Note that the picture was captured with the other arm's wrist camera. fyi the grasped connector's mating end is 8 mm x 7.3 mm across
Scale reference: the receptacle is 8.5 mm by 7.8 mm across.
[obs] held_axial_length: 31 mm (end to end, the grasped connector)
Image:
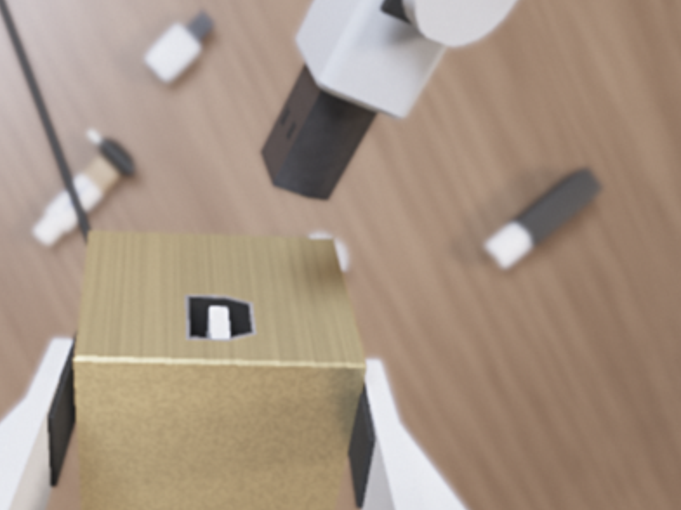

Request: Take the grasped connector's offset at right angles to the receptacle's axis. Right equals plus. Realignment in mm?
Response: -6.8 mm
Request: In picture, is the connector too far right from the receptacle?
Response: Yes
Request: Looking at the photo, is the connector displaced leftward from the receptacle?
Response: No
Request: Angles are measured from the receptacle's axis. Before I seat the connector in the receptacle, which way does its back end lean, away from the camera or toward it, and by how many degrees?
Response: Away from the camera, by 7 degrees.
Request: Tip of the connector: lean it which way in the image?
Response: Right
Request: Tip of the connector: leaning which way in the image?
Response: Left
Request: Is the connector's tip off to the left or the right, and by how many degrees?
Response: The left, 20°
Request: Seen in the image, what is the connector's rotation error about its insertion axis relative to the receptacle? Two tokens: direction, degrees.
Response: anticlockwise 4
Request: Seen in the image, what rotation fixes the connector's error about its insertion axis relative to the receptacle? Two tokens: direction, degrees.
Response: clockwise 4
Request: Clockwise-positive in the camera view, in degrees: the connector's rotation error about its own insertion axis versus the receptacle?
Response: -4°
